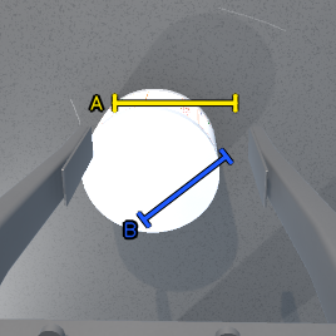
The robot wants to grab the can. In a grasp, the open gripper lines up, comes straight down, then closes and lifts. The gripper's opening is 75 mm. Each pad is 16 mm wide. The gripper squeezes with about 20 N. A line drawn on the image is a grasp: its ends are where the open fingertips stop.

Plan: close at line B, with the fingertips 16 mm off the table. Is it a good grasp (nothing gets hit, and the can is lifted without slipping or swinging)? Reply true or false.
false
